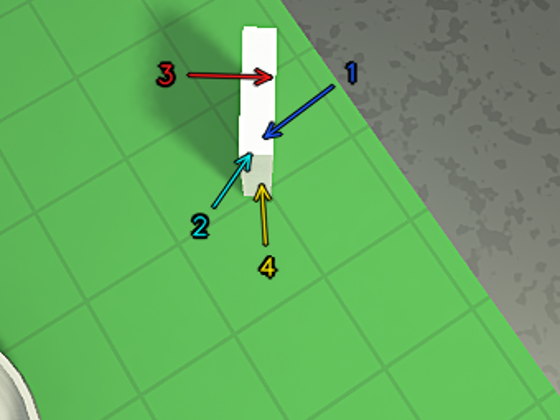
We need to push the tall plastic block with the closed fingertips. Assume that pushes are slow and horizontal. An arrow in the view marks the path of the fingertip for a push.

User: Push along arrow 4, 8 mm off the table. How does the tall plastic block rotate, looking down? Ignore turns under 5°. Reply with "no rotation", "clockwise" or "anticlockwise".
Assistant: no rotation
